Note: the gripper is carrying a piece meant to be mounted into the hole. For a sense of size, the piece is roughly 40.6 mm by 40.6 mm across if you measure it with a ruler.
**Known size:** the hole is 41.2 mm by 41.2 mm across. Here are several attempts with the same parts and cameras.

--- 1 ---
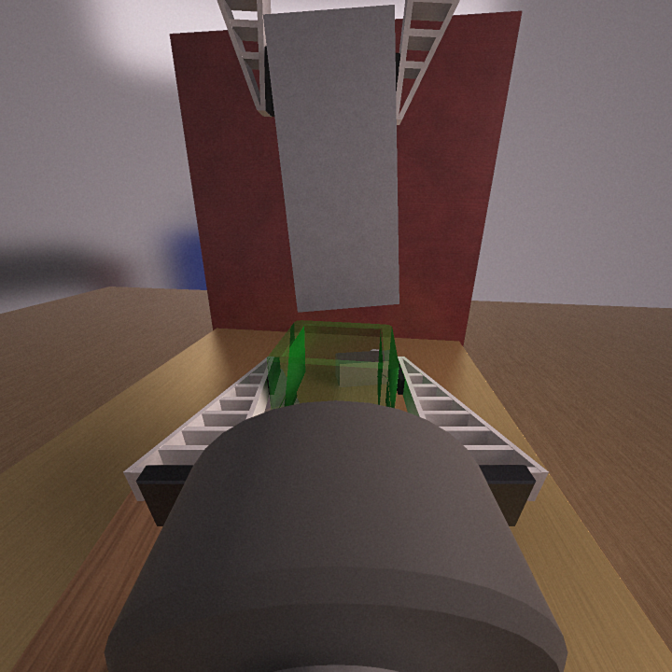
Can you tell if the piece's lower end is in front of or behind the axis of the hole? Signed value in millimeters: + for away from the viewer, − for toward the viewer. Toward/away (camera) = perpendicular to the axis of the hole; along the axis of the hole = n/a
3.8
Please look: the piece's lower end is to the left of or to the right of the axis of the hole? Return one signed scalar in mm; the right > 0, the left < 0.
3.2
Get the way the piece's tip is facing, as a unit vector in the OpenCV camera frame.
[0.08, 0.95, 0.29]

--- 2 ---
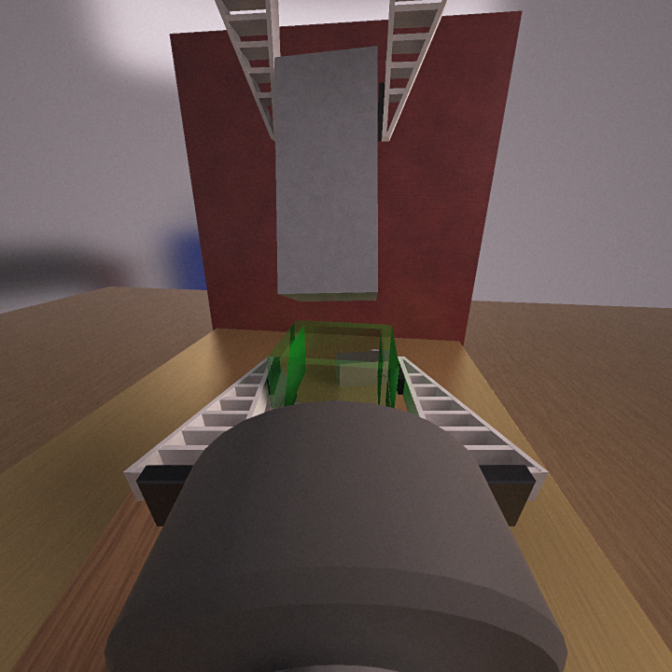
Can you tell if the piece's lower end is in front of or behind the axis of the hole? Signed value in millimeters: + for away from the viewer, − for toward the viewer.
5.8
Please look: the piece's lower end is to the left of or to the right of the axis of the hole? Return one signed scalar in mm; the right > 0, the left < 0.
-2.5
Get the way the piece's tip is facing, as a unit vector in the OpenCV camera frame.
[0.01, 1.00, 0.04]
